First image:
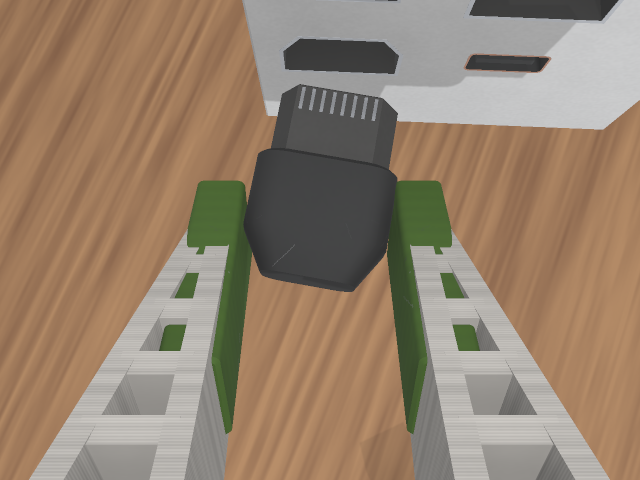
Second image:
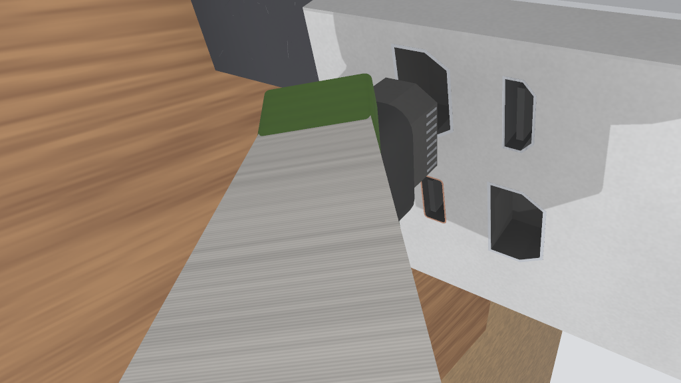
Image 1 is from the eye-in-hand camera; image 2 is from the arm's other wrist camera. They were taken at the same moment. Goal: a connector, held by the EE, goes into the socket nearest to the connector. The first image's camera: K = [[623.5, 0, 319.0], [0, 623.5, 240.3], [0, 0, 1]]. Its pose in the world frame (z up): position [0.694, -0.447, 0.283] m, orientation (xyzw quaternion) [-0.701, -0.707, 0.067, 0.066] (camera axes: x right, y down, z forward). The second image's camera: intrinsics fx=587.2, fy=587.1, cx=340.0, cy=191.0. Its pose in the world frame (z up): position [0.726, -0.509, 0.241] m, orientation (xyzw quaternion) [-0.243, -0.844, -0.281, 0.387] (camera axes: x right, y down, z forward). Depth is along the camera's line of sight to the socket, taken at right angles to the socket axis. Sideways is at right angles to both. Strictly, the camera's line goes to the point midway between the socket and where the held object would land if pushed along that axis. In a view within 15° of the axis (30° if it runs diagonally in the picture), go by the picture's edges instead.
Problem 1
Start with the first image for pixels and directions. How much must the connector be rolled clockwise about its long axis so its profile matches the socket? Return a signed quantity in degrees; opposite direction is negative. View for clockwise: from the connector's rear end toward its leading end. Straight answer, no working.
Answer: 0.0
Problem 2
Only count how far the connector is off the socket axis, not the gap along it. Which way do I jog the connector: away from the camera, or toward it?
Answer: away
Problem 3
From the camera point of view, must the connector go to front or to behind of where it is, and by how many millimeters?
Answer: To behind, 4 mm
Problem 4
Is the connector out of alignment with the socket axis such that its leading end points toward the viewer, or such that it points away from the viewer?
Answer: away
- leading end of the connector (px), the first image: (339, 104)
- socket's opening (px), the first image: (340, 56)
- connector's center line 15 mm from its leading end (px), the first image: (323, 194)
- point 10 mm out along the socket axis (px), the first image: (338, 113)
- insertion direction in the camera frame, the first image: [0.04, -0.98, 0.19]
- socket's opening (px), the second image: (423, 95)
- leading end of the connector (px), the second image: (412, 128)
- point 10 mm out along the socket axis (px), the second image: (396, 123)
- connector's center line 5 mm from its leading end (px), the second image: (398, 140)
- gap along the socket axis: 10 mm
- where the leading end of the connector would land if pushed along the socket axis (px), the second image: (440, 99)
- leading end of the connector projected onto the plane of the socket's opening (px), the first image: (342, 45)
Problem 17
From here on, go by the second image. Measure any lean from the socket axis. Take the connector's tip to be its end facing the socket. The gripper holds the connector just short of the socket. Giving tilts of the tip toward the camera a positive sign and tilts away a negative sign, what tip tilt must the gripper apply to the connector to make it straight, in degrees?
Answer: +6.8°
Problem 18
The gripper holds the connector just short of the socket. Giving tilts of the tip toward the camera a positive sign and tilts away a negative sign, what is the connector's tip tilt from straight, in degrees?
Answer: -6.8°
